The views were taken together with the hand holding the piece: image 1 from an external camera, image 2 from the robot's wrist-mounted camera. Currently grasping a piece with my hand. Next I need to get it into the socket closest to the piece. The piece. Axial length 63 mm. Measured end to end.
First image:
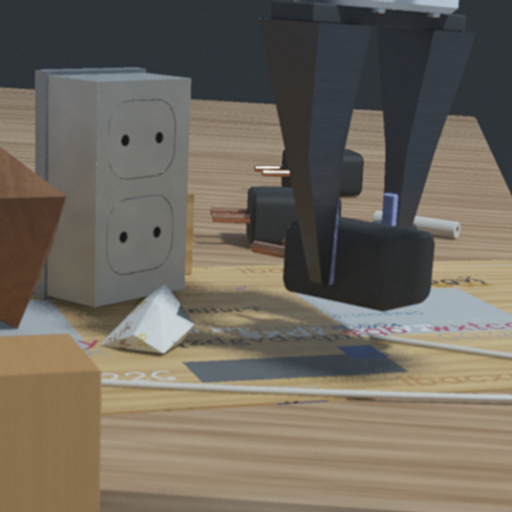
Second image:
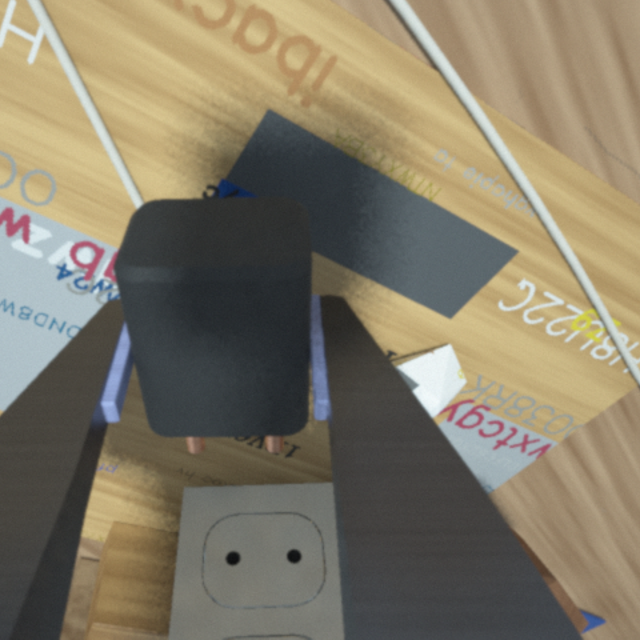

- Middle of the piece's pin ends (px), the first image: (269, 244)
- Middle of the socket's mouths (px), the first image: (140, 234)
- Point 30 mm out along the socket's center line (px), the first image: (197, 246)
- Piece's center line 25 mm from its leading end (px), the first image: (323, 255)
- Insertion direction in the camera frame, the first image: [-0.81, -0.19, 0.56]
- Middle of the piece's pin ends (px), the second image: (235, 447)
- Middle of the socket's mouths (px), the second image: (263, 557)
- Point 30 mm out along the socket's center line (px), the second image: (260, 502)
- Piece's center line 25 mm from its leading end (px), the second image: (229, 375)
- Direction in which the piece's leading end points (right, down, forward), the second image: [0.03, 0.79, 0.61]
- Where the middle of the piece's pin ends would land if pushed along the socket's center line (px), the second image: (247, 573)
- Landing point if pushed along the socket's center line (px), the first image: (149, 221)

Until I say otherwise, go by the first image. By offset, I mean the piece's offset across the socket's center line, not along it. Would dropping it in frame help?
Yes

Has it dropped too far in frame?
No

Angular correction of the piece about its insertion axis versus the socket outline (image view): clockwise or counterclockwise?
counterclockwise

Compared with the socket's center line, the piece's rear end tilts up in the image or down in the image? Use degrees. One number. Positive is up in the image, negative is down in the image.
0

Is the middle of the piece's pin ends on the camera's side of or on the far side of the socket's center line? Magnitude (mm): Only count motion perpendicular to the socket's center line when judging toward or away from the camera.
3.6 mm to the far side

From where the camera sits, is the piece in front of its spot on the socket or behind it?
behind
